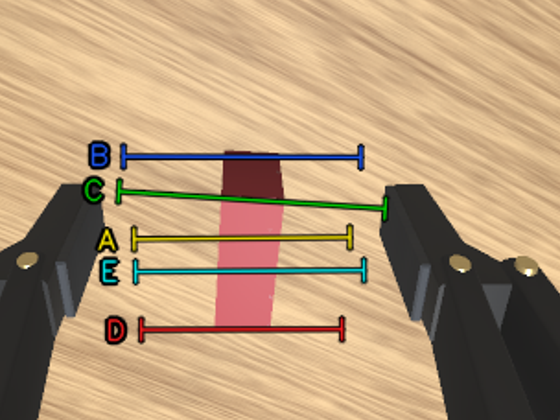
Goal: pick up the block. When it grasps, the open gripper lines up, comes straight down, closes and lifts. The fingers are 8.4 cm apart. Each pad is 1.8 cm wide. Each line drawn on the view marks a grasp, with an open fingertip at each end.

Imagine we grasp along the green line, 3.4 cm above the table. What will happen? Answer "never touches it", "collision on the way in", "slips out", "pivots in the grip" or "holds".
never touches it
